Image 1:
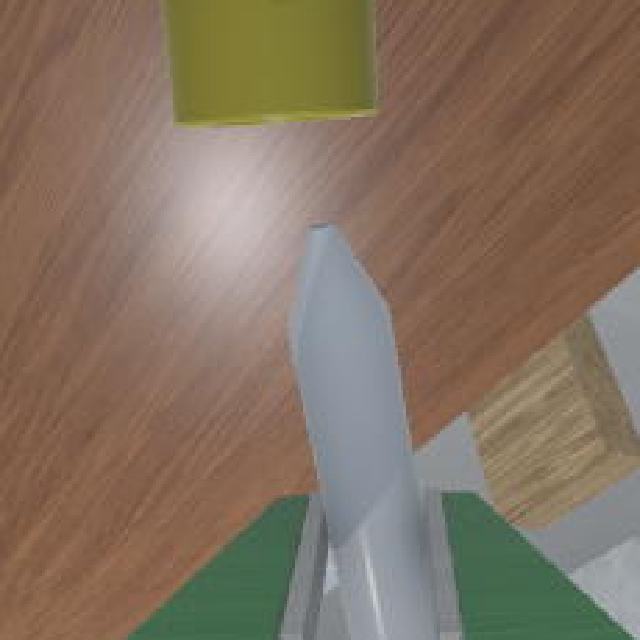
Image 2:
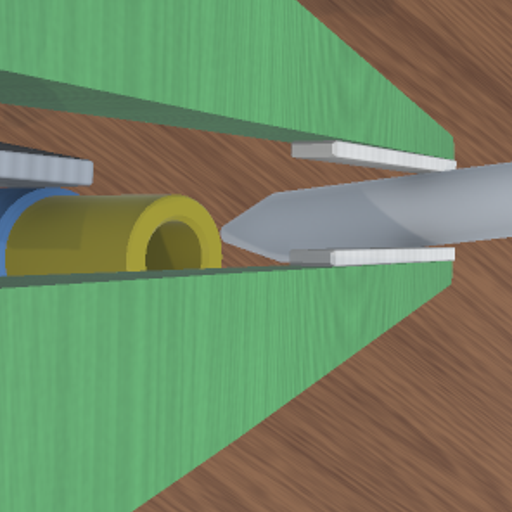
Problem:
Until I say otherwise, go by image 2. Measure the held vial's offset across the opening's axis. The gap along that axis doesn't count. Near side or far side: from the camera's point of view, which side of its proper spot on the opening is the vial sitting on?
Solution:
Near side

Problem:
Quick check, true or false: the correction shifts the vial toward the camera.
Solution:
False

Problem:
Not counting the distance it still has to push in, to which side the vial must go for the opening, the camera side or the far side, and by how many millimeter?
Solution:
To the far side, 2.1 mm.

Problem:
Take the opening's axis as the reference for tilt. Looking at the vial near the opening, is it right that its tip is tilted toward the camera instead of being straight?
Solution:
Yes

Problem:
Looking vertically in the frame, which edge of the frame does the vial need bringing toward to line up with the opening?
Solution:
The bottom edge

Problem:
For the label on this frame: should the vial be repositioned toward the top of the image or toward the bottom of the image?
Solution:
Bottom

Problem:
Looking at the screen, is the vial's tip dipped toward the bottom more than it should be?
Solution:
Yes

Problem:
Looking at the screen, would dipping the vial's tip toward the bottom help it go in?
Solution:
No
